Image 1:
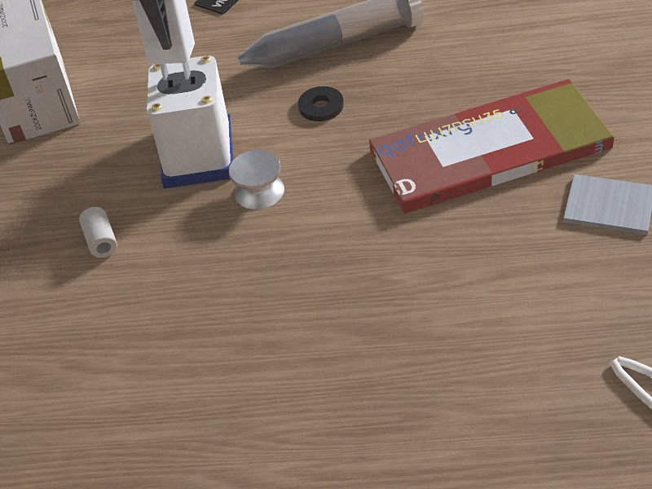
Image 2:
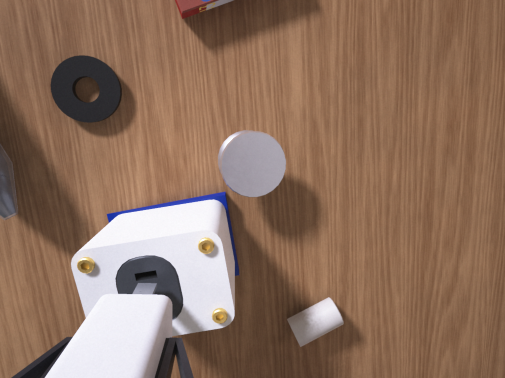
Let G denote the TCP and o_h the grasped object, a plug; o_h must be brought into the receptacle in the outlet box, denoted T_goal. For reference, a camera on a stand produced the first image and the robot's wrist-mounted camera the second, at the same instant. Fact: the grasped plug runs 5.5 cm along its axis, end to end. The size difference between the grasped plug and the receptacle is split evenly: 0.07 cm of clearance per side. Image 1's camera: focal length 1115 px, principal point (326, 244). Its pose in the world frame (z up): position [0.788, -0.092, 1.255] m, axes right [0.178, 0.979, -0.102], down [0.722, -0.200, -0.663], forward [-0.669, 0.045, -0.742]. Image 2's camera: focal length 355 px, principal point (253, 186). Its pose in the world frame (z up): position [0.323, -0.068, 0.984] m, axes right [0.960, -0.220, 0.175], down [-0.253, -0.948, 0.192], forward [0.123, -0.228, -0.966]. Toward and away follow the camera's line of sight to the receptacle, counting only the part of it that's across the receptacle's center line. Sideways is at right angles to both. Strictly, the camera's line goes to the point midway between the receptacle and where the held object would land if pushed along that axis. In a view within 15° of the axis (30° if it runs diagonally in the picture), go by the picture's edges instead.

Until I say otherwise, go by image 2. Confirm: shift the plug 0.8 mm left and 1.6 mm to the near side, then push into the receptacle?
Not yet. Turn the plug 12° counterclockwise, as seen from its rear end. Then make that move, and push it straight in.

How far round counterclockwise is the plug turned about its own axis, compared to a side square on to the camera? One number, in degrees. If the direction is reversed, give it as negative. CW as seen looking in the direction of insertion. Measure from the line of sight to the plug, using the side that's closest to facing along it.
+21
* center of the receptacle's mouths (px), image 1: (181, 82)
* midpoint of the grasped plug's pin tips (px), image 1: (177, 77)
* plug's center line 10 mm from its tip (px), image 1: (173, 61)
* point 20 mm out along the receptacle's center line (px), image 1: (174, 51)
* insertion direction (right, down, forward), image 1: [0.11, 0.75, 0.65]
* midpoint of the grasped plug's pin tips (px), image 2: (148, 301)
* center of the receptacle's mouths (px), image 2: (149, 291)
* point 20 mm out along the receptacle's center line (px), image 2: (134, 325)
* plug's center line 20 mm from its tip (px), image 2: (132, 337)
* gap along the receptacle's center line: 3.4 mm
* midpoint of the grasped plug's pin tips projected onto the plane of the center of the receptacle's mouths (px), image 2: (150, 296)
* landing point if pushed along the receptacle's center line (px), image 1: (178, 82)

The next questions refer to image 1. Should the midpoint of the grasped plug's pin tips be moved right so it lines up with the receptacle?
yes

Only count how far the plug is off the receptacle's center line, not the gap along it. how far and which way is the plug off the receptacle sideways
1.7 mm left

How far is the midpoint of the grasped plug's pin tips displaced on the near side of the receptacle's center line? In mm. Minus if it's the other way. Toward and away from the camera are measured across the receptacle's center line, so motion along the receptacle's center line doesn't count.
-0.4
